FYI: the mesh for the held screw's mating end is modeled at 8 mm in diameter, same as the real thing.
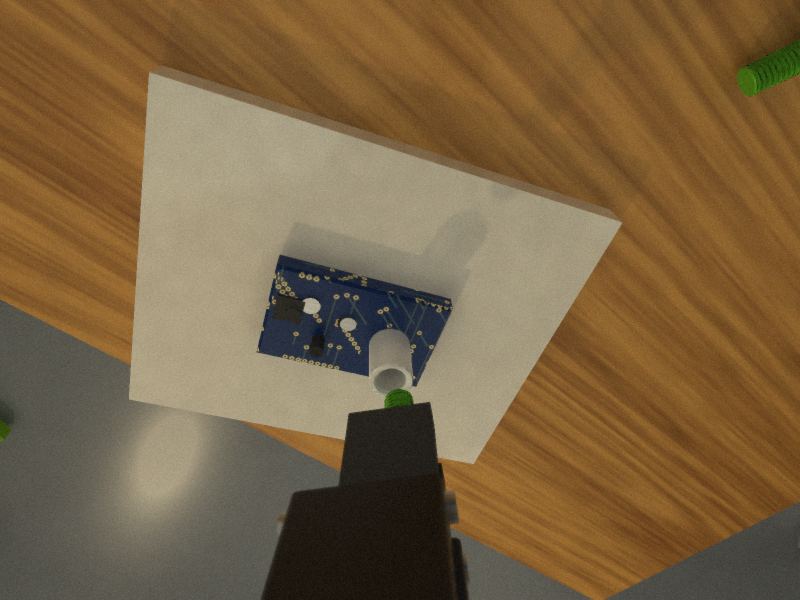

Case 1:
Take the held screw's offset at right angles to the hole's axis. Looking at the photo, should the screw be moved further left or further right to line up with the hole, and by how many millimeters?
Further left, 1.9 mm
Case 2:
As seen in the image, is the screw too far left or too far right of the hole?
Too far right
